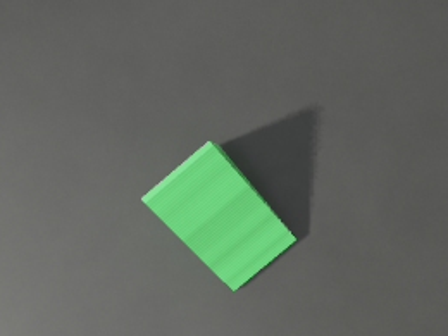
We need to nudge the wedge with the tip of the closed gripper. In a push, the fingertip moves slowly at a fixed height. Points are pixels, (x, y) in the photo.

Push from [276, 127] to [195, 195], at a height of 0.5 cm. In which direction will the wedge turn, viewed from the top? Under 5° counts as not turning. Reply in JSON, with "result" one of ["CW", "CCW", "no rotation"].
{"result": "CCW"}
